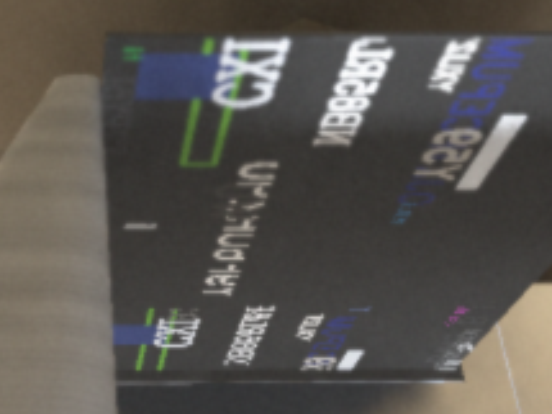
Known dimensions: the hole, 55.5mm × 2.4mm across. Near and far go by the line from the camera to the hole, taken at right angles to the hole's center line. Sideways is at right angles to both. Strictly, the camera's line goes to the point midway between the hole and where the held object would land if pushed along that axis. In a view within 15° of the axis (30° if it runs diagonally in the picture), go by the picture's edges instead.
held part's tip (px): (266, 366)
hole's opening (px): (267, 371)
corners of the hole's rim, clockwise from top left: (73, 364), (458, 362), (462, 379), (73, 381)
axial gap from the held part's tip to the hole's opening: 0.2 mm
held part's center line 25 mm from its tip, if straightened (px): (297, 303)
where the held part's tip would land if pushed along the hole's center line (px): (266, 367)
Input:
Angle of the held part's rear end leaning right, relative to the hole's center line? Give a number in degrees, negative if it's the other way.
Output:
0
